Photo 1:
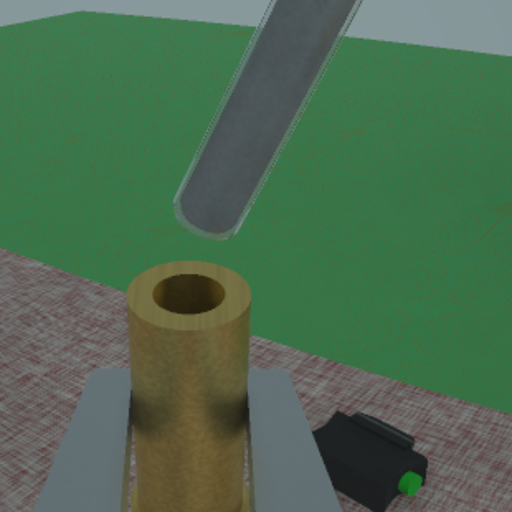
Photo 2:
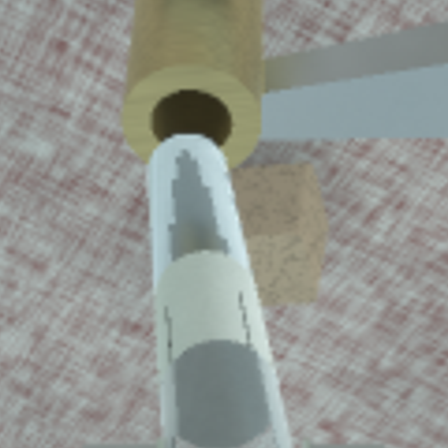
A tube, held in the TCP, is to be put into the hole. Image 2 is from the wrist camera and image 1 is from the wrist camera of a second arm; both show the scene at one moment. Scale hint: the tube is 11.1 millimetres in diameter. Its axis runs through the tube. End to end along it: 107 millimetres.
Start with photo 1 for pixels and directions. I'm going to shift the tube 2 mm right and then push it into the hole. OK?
Not yet. That move goes the wrong way. Swing the tube's rear end 22 degrees left and 10 degrees away from the camera, pivoting on its leading end. Move the tube 2 mm left. Then guide it straight in.
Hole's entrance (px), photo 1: x=188, y=293
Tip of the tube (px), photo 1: x=204, y=218
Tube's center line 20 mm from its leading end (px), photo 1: x=256, y=116
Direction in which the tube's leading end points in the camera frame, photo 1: [-0.37, 0.77, 0.52]
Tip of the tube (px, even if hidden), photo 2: x=187, y=171
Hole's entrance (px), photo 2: x=191, y=123
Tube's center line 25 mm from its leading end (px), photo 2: x=194, y=223
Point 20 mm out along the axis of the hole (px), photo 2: x=185, y=211
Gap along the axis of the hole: 14 mm
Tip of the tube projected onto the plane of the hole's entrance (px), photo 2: x=191, y=109
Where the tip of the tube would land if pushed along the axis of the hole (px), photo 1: x=204, y=295
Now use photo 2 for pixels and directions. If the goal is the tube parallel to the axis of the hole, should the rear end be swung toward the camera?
No
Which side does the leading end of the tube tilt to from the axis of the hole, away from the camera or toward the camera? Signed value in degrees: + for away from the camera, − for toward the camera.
24
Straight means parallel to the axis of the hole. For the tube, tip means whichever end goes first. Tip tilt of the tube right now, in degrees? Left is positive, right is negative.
+3°
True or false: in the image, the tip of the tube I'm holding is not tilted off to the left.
False
